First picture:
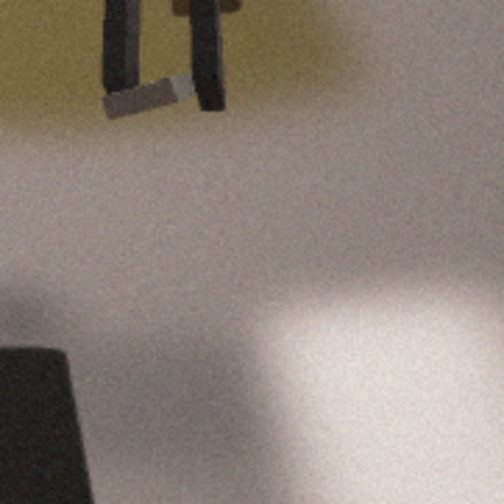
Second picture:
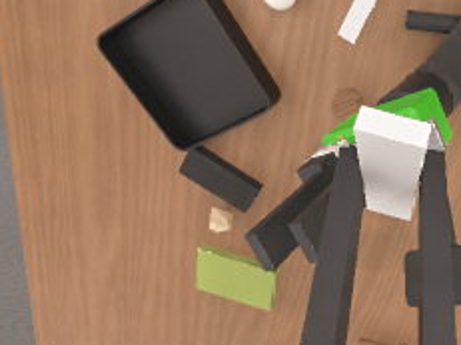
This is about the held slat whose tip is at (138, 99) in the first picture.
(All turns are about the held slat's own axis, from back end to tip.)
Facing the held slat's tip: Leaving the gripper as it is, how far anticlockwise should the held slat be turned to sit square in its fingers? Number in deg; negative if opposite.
-13

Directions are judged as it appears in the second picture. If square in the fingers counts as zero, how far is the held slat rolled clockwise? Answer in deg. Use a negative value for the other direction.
13

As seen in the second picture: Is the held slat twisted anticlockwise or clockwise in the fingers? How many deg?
Clockwise, 13°

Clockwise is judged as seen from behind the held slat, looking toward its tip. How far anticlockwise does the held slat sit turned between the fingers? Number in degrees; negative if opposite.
-13

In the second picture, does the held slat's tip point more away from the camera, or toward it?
Away
